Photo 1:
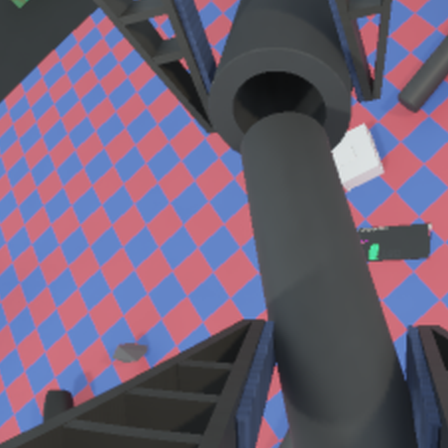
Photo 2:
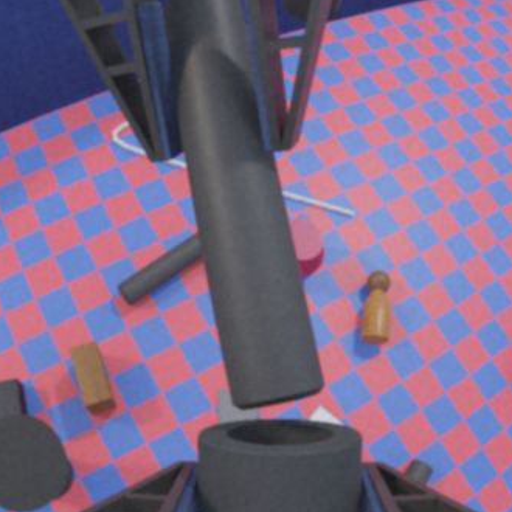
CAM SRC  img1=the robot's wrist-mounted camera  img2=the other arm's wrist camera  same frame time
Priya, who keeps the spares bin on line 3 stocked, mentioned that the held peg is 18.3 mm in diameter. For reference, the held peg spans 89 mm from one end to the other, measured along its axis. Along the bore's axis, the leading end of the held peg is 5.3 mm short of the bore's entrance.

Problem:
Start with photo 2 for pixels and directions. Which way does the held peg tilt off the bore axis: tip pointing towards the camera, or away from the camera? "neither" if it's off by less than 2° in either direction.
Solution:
towards
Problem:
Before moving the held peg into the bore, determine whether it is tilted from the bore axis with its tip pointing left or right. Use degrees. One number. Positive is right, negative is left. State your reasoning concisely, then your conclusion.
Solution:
Tip at (280, 401)
50 mm back along its center line: (229, 157)
If it were straight, that would be at (281, 145)
The difference has a component of 53.2 px left
At about 4.96 px/mm, that's 53.2 / 4.96 = 10.7 mm
Its tail end leans asin(10.7 / 50) = 12° that way, so its tip points right
=> +12
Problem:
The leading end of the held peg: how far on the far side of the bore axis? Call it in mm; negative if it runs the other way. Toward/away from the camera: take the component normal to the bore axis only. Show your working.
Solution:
Photo 2: tip at (280, 401), bore at (279, 433)
Photo 1: tip at (283, 144), bore at (279, 111)
Let g be the gap along the axis, d the offset away from photo 2's camera, and s the offset to the right in photo 2
s ≈ 0.0 mm
In photo 2 it looks 6.2 mm out along the axis: 0.98 g + 0.21 d = 6.2
In photo 1 it looks 6.6 mm out along the axis: 0.57 g + 0.74 d + 0.36 s = 6.6
Solving: g = 5.3 mm, d = 4.8 mm
=> +4.8
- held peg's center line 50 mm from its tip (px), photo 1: (330, 336)
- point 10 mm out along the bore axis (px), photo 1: (274, 139)
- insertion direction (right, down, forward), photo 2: [0.00, 1.00, -0.08]
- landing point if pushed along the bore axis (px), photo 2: (280, 428)
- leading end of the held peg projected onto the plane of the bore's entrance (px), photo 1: (286, 129)
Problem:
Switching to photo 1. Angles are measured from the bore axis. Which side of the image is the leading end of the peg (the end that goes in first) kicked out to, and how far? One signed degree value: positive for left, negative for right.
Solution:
13°
